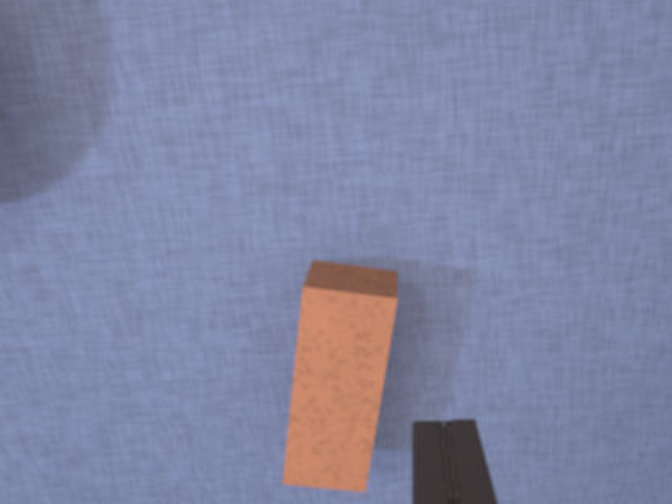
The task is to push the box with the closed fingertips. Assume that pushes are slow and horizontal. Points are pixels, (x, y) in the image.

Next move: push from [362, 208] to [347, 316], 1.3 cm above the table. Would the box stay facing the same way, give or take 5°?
Yes
